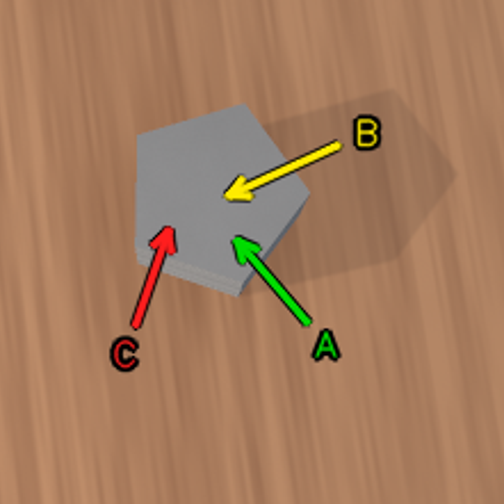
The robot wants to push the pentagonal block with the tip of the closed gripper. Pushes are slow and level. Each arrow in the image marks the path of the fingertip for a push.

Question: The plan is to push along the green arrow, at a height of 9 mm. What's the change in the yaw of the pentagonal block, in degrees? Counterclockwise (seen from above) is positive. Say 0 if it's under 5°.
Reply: 0
